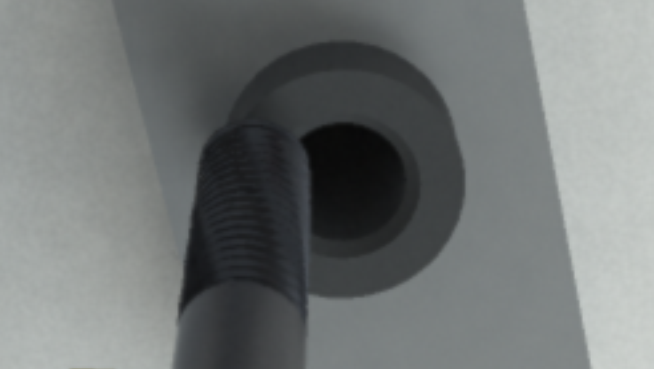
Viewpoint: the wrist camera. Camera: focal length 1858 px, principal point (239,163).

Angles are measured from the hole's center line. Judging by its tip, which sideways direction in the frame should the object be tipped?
Left
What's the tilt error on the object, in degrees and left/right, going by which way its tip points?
1.9° right
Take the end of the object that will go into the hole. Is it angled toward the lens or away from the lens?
Toward the lens
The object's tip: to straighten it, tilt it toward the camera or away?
Away, by 6.3°.
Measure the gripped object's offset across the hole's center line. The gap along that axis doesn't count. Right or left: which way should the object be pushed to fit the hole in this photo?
It should be pushed to the right.
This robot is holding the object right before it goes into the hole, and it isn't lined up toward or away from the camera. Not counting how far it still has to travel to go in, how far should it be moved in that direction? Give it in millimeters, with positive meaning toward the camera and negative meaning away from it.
-3.6 mm
